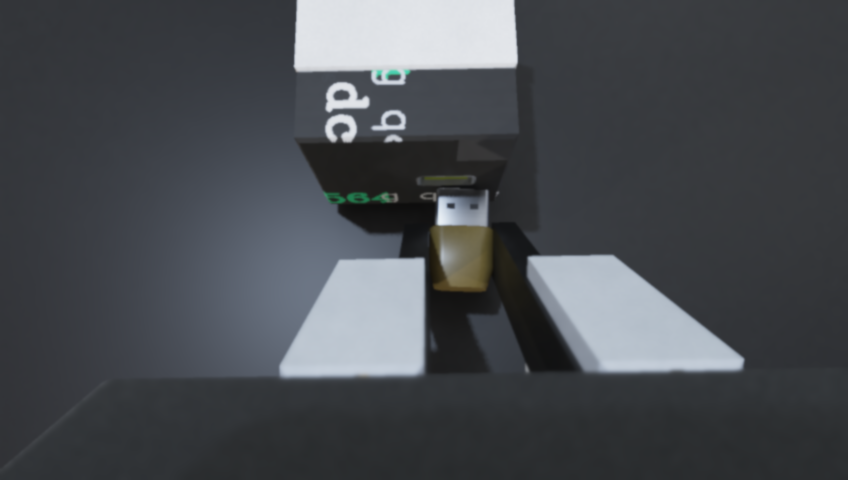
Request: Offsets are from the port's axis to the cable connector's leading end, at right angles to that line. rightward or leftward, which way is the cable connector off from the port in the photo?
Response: rightward
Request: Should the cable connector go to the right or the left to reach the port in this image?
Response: The left
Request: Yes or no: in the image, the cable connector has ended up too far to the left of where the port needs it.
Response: No
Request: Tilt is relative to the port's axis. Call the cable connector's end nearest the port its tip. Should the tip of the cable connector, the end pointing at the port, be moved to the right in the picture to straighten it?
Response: No
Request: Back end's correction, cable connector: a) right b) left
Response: a
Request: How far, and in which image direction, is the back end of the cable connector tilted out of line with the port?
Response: 3° to the left
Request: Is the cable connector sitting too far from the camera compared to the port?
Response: Yes
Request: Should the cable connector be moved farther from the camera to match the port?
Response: No
